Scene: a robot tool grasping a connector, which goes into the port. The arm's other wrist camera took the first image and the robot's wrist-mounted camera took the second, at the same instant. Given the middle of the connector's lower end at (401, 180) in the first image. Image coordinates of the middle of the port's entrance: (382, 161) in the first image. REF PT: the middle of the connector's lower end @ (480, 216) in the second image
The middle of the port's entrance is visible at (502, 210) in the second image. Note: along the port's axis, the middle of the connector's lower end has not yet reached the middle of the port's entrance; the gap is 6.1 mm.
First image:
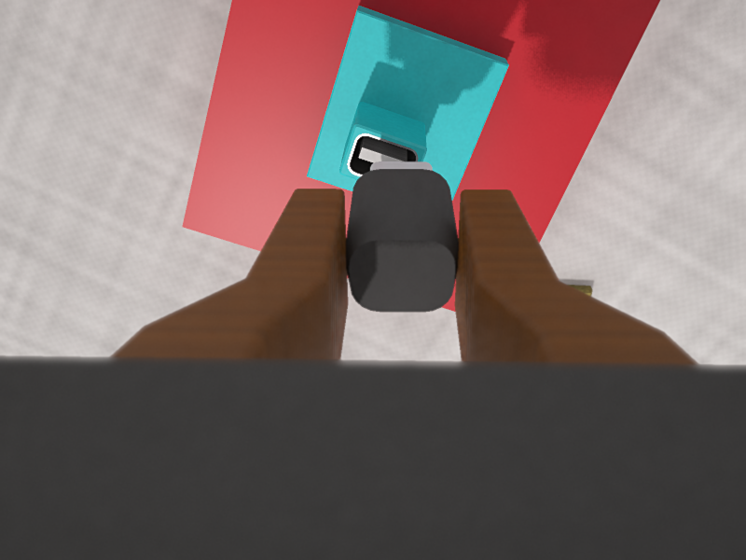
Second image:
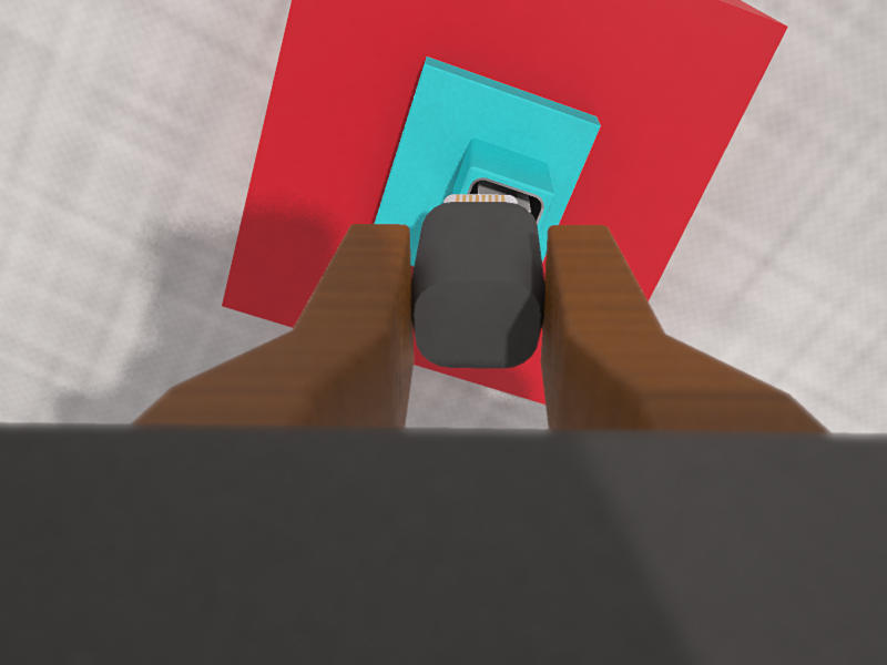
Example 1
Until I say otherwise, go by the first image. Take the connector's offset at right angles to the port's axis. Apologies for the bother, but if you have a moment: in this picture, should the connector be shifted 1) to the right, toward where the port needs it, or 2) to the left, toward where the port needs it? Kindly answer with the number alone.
2
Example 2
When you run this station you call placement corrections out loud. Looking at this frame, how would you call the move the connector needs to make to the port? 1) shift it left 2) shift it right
1
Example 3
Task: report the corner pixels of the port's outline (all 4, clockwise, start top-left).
(359, 132), (418, 153), (405, 189), (347, 170)
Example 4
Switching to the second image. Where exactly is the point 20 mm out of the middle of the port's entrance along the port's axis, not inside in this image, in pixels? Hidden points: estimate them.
(505, 262)
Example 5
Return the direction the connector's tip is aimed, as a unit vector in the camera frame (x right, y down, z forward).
[0.04, -0.48, 0.87]
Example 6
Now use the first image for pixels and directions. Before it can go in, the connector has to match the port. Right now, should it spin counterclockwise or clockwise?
clockwise
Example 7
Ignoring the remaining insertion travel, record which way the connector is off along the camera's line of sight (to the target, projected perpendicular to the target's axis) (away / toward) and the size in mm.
Away, 1 mm
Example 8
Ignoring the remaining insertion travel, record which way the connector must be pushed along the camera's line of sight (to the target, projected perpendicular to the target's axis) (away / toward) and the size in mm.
Toward, 1 mm
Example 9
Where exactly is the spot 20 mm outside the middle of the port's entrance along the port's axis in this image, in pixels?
(379, 203)
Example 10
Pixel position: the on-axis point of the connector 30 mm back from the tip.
(401, 258)
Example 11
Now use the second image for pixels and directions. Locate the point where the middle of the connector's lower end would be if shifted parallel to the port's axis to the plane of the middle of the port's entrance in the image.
(480, 202)
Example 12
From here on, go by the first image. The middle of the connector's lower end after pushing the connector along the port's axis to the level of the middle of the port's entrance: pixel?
(401, 168)
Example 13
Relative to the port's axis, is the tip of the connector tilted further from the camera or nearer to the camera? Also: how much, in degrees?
nearer, 1°
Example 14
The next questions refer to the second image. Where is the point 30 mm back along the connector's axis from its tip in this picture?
(477, 304)
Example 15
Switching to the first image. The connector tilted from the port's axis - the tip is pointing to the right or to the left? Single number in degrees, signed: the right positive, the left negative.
-1
